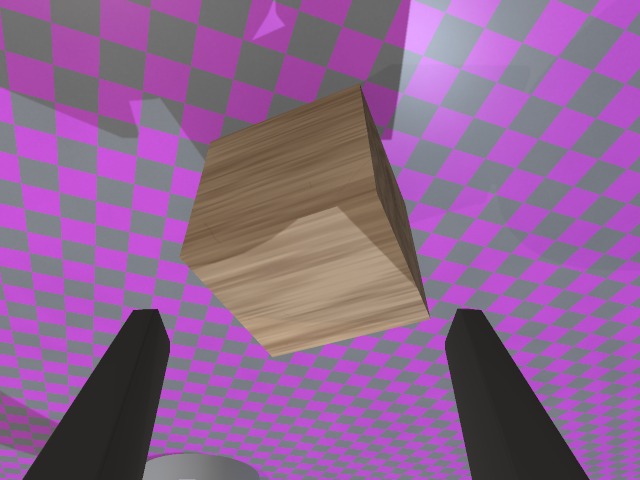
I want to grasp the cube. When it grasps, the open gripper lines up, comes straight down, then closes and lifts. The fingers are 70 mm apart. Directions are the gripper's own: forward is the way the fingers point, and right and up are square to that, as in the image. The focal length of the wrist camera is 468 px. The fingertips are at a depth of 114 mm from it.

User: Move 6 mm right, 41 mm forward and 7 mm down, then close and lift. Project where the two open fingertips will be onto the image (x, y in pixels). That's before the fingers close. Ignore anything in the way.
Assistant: [216, 231] and [437, 232]

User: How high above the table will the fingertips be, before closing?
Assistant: 20 mm

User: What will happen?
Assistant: It's held firmly, and lifts cleanly.

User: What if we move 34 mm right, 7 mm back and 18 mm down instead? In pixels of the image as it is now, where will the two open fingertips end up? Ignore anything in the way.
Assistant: [302, 387] and [567, 386]

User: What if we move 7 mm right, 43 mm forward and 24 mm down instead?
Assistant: [227, 261] and [429, 261]

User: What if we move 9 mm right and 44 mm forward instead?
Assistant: [225, 207] and [450, 208]
